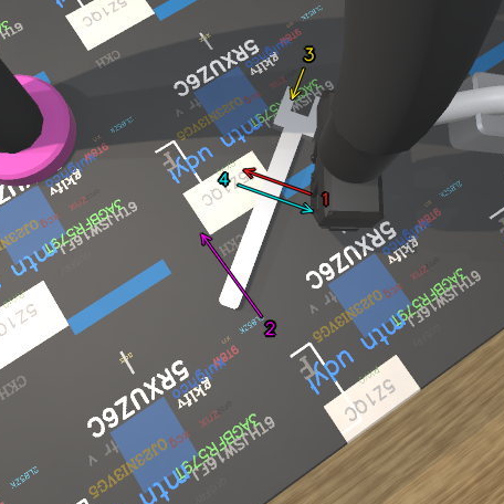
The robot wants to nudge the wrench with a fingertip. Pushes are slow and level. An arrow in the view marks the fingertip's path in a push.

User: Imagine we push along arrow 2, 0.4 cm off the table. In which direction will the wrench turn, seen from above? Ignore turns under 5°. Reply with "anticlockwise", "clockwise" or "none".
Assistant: clockwise
